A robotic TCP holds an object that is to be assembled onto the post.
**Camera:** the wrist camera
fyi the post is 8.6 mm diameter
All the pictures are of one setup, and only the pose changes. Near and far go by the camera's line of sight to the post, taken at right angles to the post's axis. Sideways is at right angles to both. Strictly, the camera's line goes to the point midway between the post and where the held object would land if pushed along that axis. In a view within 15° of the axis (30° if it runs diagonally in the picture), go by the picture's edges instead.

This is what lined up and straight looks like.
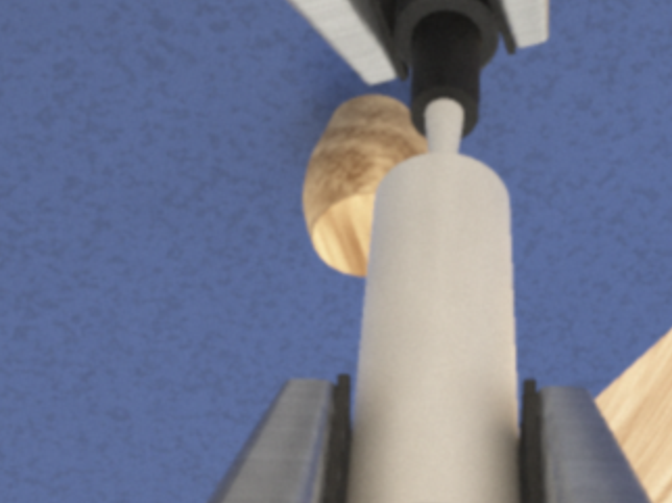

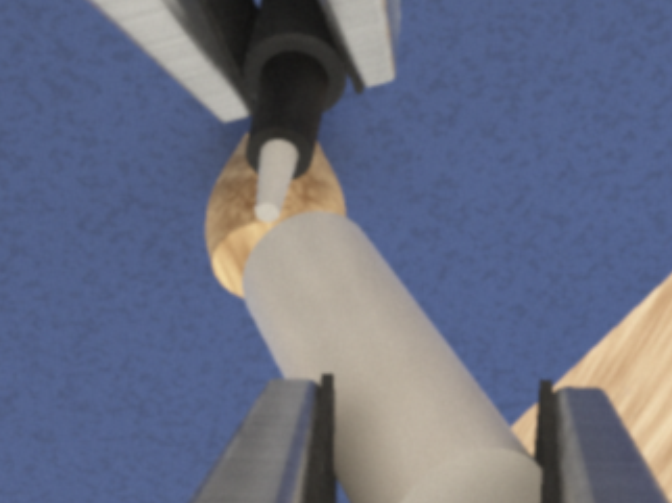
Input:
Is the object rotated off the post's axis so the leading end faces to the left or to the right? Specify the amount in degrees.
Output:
20.5 deg left
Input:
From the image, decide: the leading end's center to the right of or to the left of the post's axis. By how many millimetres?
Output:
5 mm right
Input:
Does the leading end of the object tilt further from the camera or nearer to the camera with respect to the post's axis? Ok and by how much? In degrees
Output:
17.0 deg further
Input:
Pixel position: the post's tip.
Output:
[267, 212]
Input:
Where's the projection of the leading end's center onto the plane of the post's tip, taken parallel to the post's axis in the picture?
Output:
[316, 214]

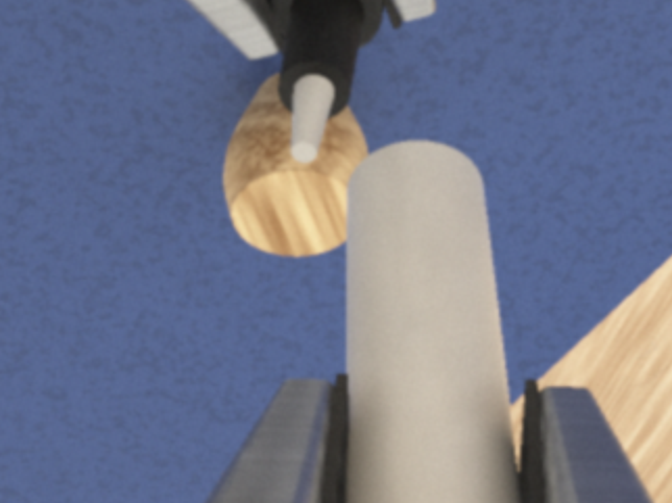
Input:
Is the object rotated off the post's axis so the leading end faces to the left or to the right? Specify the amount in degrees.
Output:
4.6 deg left
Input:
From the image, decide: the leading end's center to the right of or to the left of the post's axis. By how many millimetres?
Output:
11 mm right
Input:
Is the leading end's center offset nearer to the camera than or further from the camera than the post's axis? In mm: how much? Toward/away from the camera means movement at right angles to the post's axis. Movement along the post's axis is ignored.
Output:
3 mm further
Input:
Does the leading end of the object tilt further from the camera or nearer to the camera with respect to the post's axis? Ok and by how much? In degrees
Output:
1.8 deg nearer
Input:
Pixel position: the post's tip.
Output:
[303, 152]
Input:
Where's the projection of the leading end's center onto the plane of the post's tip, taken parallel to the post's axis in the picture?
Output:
[415, 186]

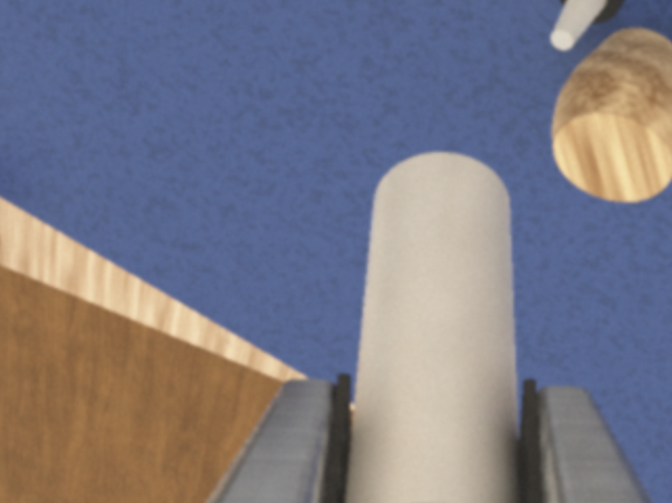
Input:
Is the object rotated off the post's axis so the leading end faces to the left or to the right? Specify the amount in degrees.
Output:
19.2 deg left
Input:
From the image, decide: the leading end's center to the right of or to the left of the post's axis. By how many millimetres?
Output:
2 mm left
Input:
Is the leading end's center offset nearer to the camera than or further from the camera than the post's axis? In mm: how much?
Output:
9 mm further
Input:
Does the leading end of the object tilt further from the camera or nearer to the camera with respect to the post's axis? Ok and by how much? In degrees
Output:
9.4 deg further
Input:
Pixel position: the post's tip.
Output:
[561, 39]
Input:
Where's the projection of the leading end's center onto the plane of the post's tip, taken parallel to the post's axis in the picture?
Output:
[518, 83]

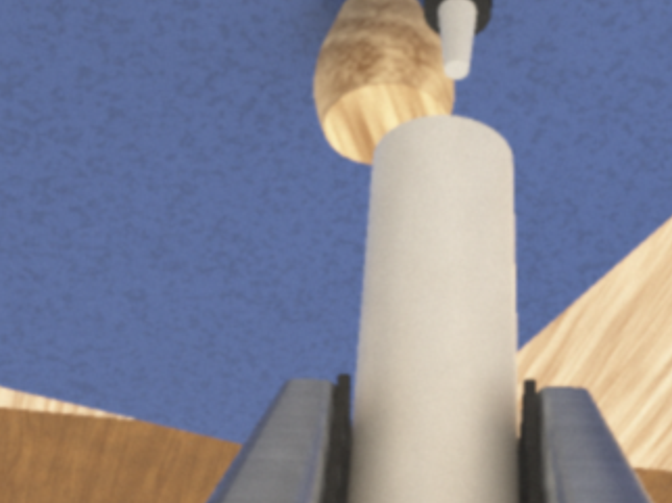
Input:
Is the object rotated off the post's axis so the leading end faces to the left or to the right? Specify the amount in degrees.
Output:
0.0 deg
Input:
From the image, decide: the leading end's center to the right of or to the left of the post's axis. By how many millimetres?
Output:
1 mm left
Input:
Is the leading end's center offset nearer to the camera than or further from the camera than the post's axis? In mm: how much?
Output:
1 mm further
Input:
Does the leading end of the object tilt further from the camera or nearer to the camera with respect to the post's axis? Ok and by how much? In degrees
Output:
7.0 deg nearer
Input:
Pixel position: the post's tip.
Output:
[456, 69]
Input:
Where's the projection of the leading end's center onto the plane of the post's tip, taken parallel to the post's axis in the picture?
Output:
[445, 77]

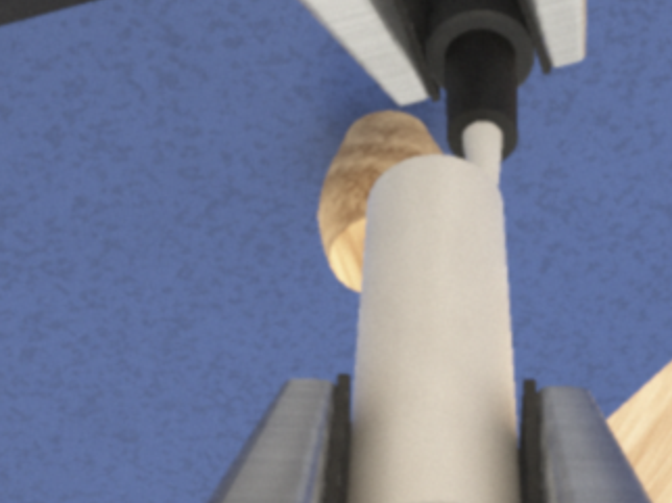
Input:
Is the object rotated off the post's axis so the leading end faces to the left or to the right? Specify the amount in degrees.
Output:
0.6 deg left
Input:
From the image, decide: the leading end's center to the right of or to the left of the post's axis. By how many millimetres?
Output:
5 mm left
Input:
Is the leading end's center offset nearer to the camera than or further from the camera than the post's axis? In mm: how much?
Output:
1 mm further
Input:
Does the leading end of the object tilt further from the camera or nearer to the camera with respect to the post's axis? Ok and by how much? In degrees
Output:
0.4 deg further
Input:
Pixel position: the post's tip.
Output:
[484, 198]
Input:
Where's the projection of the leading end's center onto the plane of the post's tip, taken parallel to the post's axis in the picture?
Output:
[435, 206]

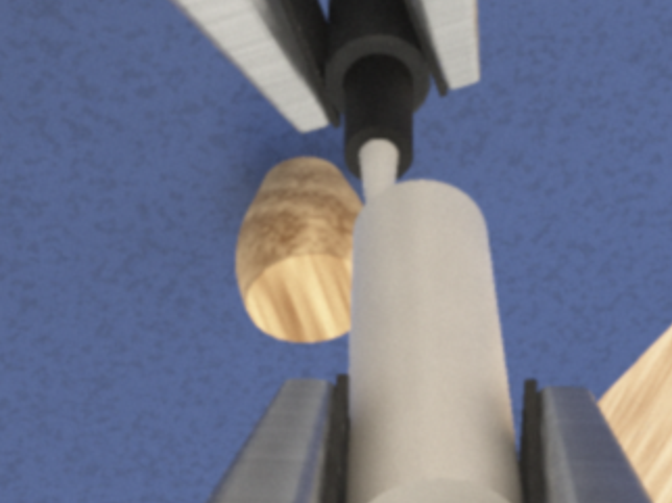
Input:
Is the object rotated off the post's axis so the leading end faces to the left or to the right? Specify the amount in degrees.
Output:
0.0 deg
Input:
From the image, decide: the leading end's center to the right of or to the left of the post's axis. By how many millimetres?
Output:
4 mm right
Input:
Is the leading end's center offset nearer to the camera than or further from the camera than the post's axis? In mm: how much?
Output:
1 mm further
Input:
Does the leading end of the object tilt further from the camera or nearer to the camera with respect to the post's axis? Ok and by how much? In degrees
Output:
4.0 deg further
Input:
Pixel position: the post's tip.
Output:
[379, 211]
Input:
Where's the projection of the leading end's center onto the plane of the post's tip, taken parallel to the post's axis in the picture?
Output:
[418, 218]
